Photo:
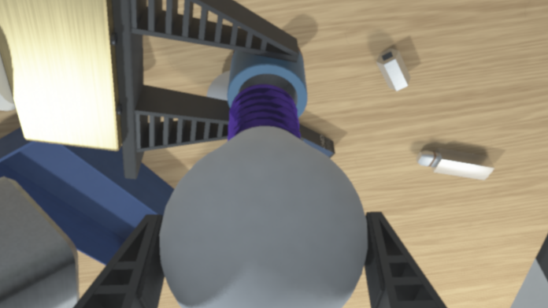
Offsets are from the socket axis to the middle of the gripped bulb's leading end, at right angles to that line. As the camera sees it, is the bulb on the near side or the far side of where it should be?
the near side
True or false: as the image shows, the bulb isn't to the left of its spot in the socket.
False
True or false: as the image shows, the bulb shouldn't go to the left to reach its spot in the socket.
True
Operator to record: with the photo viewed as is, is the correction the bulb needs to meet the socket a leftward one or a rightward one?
Rightward
